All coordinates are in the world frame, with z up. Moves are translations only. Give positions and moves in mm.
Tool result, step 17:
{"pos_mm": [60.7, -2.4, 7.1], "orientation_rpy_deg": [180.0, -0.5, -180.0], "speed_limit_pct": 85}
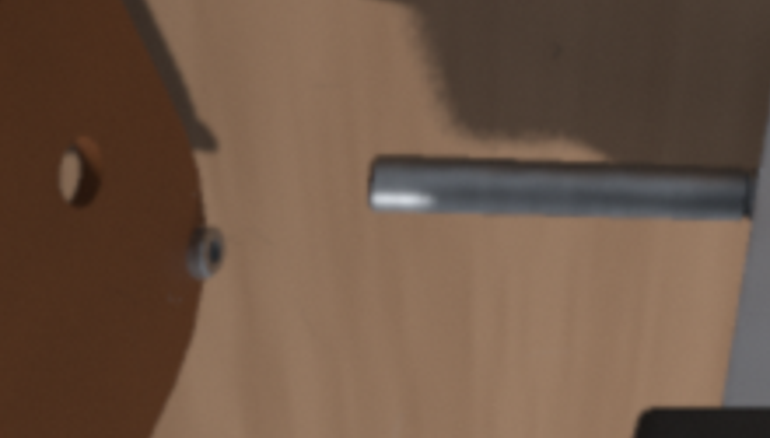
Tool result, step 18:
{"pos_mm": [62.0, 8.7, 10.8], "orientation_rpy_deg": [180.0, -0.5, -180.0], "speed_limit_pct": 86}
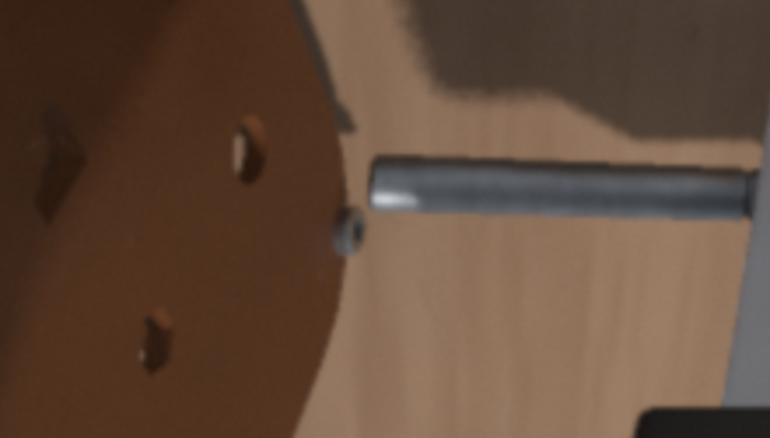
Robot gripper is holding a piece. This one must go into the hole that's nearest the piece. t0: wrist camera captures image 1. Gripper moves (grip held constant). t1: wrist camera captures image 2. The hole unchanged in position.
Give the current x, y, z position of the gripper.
[62.0, 8.7, 10.8]

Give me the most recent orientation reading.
[180.0, -0.5, -180.0]

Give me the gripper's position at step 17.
[60.7, -2.4, 7.1]
